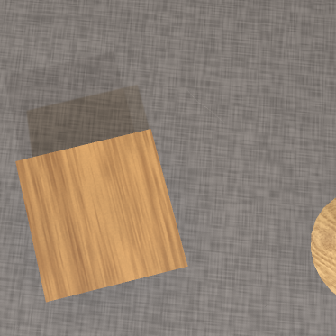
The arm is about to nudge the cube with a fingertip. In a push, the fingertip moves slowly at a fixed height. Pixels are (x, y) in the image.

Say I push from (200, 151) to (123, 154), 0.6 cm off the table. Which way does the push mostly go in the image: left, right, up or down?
left

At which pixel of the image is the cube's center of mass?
(100, 217)

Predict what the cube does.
It slides, and turns counterclockwise by about 30° (seen from above).
